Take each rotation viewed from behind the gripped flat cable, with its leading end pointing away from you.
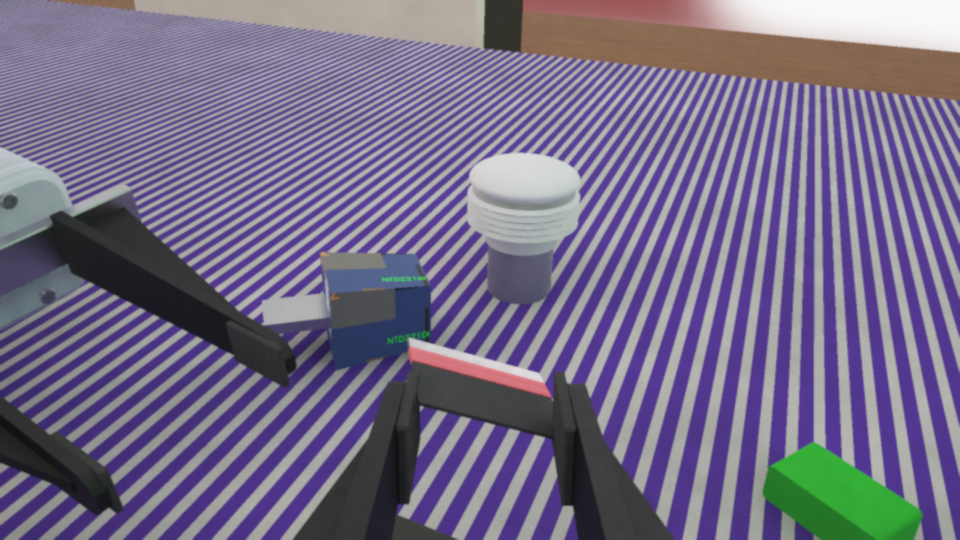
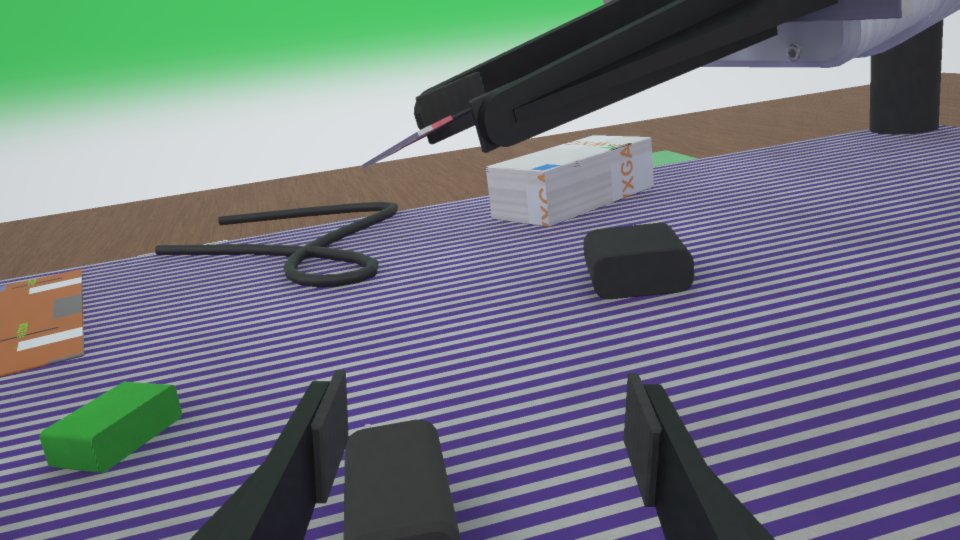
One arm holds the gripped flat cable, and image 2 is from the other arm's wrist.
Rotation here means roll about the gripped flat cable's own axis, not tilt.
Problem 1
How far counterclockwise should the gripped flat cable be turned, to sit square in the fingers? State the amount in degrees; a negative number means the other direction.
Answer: 19
